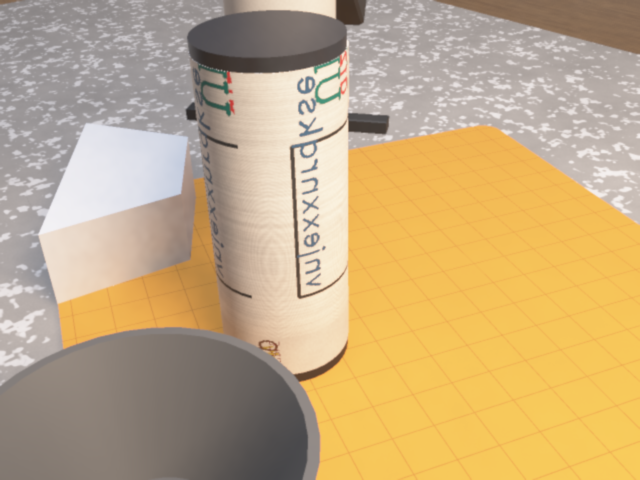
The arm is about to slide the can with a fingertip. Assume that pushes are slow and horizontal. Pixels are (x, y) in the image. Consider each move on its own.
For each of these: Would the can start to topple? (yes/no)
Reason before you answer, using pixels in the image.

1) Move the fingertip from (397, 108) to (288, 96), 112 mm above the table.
Center of mass: (278, 206)
The push is 112 mm up, and the edge of the base is 26 mm past the center of mass.
Tipping takes table friction over about 0.2, and most tables have more.
Answer: yes

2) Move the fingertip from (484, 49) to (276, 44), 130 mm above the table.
Center of mass: (278, 206)
The push is 130 mm up, and the edge of the base is 26 mm past the center of mass.
Tipping takes table friction over about 0.2, and most tables have more.
Answer: yes
